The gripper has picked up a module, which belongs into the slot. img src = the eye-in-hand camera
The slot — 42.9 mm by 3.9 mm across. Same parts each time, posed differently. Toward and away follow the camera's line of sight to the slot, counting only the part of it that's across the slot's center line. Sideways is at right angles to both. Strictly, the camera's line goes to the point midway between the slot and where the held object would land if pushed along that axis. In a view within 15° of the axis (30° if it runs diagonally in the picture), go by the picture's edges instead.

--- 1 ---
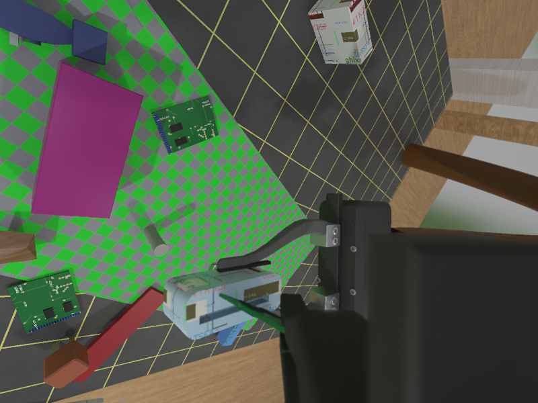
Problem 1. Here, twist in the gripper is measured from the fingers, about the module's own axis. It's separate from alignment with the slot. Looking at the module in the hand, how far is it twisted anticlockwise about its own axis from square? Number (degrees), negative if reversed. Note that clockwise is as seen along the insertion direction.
-29
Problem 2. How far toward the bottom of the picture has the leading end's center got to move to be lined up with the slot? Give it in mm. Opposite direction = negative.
4
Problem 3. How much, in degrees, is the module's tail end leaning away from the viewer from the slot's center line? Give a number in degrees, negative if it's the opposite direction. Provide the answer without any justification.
0
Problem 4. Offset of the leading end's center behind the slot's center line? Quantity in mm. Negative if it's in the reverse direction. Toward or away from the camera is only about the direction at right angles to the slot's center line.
5
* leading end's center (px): (247, 304)
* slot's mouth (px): (238, 307)
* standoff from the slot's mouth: 0 mm

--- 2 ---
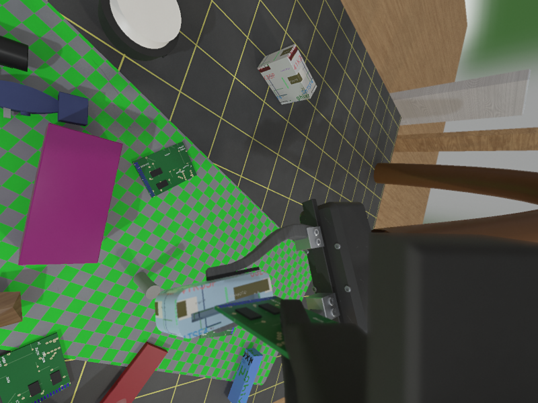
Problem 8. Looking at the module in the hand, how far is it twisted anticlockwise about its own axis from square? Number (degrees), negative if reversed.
-7
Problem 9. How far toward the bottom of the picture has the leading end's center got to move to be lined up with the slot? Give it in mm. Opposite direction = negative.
2
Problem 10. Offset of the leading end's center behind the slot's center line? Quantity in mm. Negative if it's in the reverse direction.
8
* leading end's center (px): (247, 301)
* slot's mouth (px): (229, 305)
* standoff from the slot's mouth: 5 mm

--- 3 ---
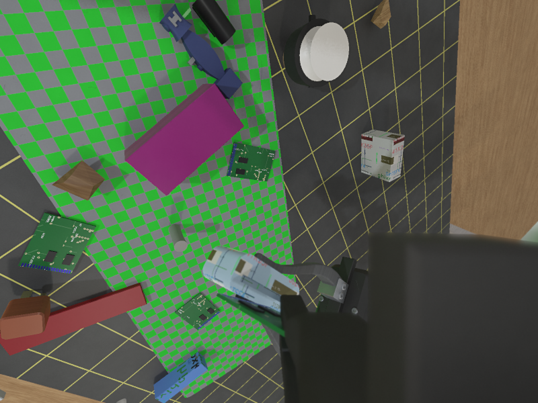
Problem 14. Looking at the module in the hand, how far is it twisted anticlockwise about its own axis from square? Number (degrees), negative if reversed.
-26
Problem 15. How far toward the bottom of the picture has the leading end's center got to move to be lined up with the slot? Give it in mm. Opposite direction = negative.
-10
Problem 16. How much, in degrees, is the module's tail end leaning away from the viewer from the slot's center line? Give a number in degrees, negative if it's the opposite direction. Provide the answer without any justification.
3
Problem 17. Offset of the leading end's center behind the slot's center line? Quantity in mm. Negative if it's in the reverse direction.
-15
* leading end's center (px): (245, 301)
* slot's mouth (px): (265, 290)
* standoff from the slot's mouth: 3 mm

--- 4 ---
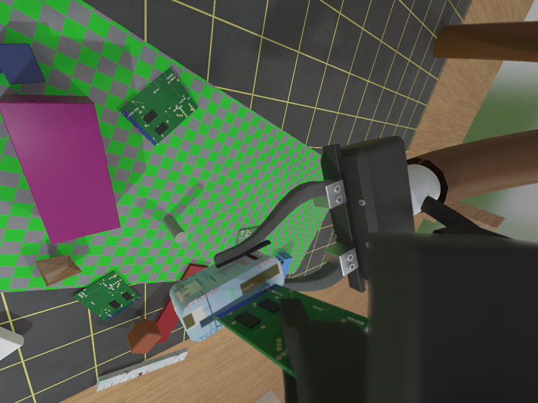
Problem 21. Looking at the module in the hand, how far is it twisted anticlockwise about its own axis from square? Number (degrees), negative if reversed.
11
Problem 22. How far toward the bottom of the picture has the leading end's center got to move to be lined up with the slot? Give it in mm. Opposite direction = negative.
4
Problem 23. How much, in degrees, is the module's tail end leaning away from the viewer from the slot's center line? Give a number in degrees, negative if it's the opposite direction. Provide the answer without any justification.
4
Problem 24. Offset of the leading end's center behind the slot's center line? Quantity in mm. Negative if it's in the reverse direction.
2
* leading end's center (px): (247, 299)
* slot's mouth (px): (238, 301)
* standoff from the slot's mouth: 3 mm

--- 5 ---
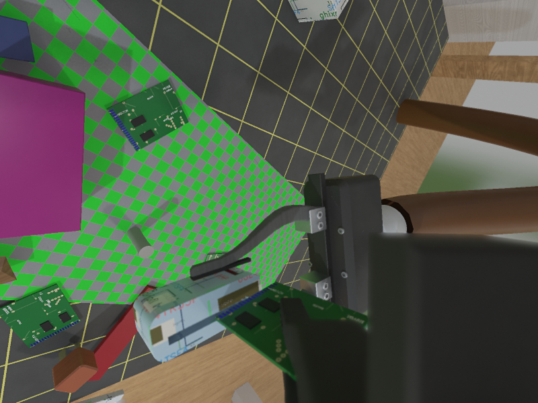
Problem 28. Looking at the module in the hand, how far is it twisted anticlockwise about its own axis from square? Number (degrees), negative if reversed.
13
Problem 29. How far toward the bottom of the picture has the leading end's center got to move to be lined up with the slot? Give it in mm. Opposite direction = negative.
16
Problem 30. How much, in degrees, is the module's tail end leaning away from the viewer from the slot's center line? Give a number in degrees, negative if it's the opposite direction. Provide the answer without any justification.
0
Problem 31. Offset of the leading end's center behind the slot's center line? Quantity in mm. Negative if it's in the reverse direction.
12
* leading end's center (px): (248, 298)
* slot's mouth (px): (213, 318)
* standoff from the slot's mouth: 2 mm

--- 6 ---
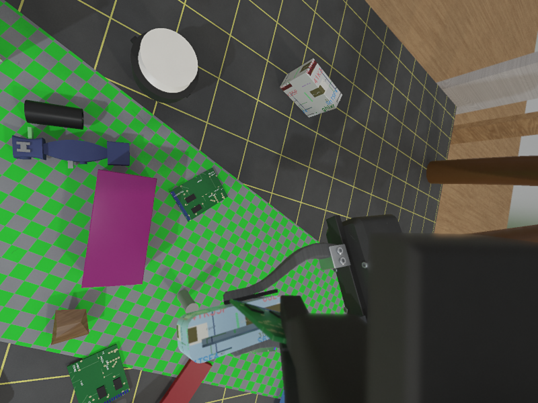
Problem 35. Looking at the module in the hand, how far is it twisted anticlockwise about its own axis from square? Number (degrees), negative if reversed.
-21
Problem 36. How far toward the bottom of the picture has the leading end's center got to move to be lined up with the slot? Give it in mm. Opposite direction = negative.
12
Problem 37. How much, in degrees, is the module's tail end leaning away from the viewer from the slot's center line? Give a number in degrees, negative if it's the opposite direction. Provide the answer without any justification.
-5
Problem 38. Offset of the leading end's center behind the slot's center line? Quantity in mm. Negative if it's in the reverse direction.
8
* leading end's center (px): (263, 309)
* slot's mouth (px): (241, 331)
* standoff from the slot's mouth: 8 mm

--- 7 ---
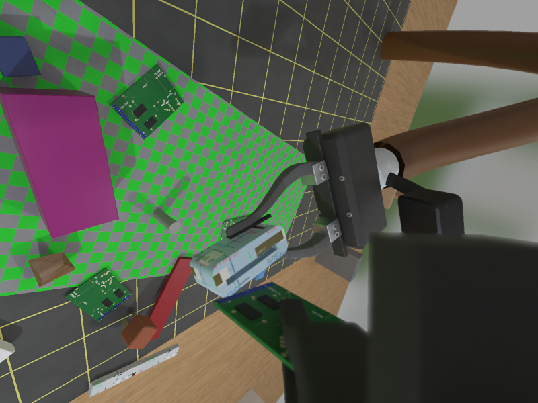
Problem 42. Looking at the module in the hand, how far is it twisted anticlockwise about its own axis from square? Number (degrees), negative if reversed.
0
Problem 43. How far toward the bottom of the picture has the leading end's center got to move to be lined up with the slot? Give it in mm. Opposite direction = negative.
-16
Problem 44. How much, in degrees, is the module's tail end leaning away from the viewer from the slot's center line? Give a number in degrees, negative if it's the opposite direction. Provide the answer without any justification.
8
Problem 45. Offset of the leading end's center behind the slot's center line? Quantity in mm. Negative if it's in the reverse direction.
-12
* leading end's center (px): (245, 291)
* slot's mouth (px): (254, 263)
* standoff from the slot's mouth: 15 mm

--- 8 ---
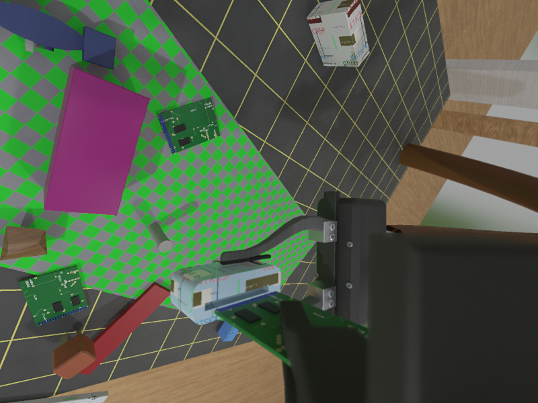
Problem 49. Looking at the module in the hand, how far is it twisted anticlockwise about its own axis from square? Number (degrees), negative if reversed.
0
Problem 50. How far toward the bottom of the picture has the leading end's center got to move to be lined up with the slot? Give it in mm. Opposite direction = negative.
0
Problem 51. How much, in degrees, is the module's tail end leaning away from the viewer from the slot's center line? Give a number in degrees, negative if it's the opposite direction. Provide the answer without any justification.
0
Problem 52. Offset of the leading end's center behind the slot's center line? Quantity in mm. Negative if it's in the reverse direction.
0
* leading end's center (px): (247, 300)
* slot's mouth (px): (240, 296)
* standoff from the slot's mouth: 7 mm
